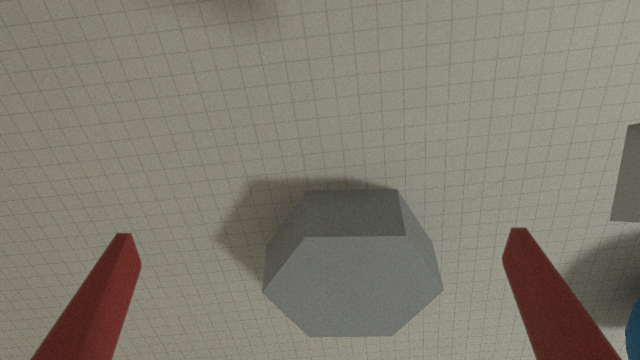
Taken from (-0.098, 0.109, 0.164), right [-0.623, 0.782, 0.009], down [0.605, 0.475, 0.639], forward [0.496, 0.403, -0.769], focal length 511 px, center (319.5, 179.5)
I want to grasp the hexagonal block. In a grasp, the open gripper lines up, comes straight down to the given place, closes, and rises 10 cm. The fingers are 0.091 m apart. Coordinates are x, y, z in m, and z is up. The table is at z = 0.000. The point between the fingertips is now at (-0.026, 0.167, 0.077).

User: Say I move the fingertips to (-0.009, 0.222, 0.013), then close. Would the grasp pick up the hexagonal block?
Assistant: No.
